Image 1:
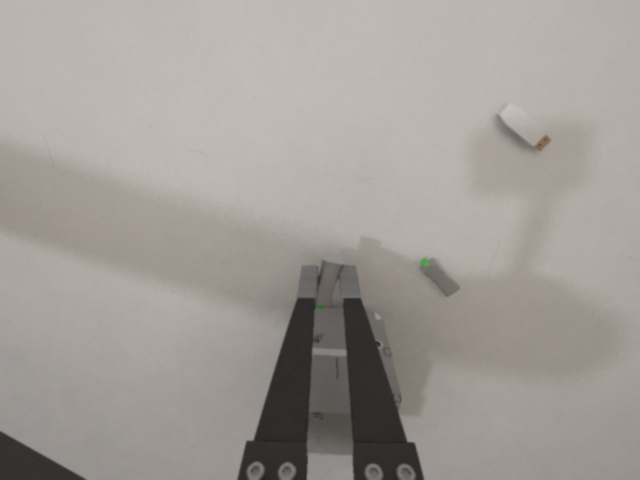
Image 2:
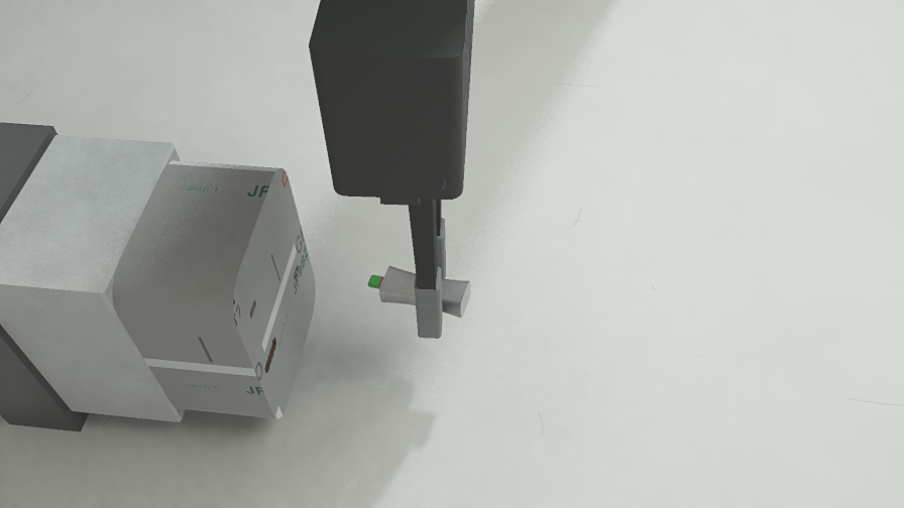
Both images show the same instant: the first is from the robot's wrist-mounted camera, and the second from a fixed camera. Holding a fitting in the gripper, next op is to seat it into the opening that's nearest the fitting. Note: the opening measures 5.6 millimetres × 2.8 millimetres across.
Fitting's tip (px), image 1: [319, 307]
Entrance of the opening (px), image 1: [315, 340]
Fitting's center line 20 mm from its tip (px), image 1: [327, 281]
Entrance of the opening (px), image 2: [296, 272]
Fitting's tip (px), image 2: [370, 280]
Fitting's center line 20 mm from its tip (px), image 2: [422, 291]
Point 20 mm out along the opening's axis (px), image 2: [349, 276]
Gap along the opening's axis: 28 mm
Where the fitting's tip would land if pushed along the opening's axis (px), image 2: [294, 274]
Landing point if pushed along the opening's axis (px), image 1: [317, 341]
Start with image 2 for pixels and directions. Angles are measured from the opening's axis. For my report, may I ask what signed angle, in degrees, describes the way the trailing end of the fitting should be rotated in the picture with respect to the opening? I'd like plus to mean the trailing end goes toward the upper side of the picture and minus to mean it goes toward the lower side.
+6°
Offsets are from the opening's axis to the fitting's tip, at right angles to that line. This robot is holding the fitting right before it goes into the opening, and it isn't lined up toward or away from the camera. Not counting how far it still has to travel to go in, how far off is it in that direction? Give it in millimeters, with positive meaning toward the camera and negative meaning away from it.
+2 mm
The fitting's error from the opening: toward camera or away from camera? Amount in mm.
Toward camera, 2 mm.
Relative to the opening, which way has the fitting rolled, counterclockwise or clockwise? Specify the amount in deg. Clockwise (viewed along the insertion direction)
Hard to tell from this view: somewhere between 9° clockwise and 27° counterclockwise. I'd look again from closer, or from another side.
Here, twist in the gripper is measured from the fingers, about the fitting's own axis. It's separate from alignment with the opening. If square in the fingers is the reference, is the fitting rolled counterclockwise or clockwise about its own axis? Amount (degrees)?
Can't tell exactly from this view: somewhere between 22° clockwise and 13° counterclockwise. A closer look or another angle would help.
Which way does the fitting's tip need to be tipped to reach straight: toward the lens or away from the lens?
Toward the lens, by 8°.
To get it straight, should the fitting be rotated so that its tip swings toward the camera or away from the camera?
Toward the camera
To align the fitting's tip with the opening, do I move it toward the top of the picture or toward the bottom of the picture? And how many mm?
1 mm up
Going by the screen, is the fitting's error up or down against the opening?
The error is down on the screen.
